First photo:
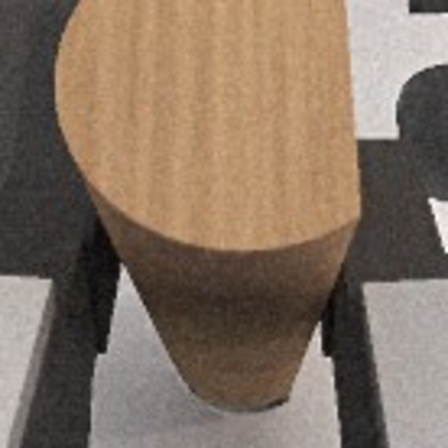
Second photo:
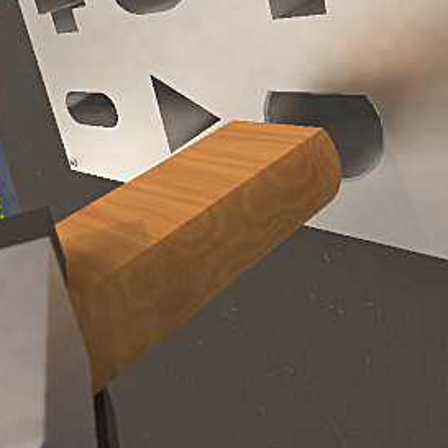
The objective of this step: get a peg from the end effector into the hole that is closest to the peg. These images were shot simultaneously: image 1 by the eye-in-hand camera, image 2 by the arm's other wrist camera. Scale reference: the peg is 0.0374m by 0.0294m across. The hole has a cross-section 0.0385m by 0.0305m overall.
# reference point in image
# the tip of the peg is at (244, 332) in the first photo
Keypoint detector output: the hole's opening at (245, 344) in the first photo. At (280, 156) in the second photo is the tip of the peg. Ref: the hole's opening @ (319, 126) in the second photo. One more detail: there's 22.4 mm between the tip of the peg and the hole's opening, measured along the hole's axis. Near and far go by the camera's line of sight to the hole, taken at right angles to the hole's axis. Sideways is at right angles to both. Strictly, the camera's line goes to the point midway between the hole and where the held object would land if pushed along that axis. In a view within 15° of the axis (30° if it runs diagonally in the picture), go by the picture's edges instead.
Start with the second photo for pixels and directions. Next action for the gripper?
It's lined up and straight, so slide it straight in.
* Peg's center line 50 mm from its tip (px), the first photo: (243, 285)
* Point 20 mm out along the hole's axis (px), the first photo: (244, 332)
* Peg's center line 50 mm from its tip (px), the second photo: (166, 234)
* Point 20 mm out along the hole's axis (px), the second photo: (283, 152)
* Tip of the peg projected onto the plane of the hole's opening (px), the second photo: (320, 127)
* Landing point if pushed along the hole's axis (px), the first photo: (245, 346)
